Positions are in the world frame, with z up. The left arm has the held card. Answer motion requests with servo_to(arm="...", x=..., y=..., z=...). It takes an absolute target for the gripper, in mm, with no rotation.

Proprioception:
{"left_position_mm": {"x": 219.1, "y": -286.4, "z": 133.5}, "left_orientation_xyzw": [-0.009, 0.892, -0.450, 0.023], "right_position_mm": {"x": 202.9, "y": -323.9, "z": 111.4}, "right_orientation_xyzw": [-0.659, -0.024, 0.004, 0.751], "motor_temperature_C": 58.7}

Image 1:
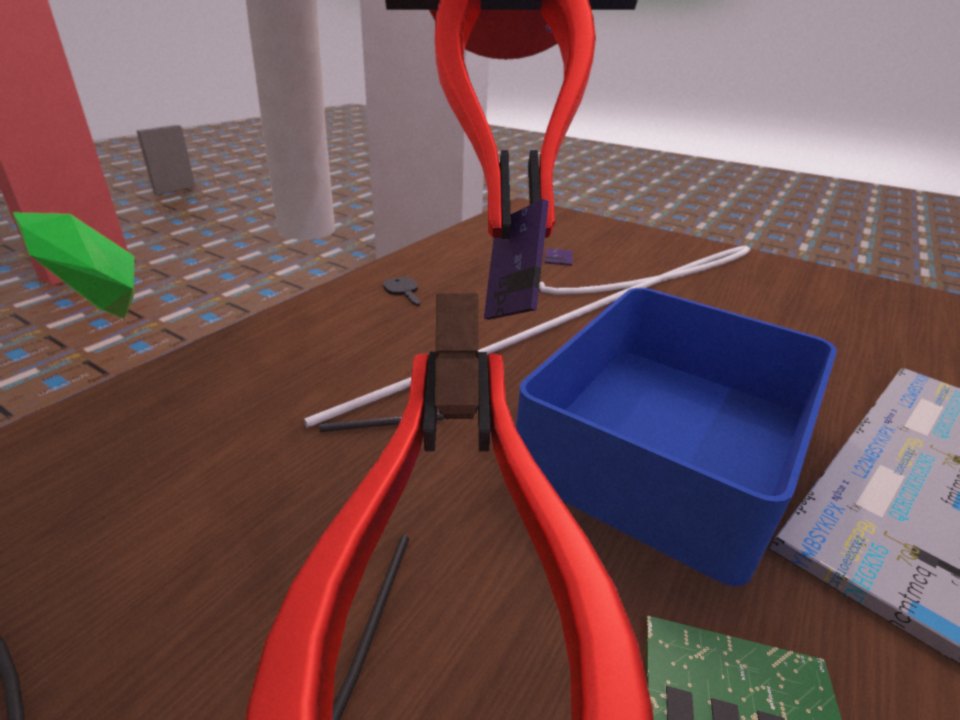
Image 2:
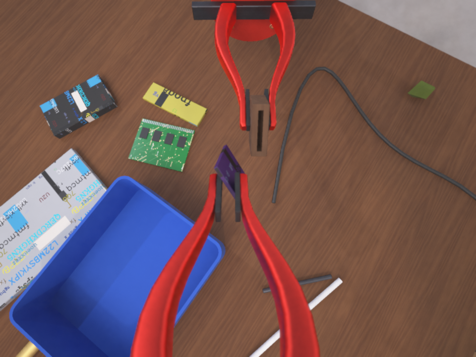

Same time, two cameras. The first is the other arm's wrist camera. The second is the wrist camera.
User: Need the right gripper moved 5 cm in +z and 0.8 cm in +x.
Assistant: servo_to(arm="right", x=210.9, y=-323.9, z=161.4)
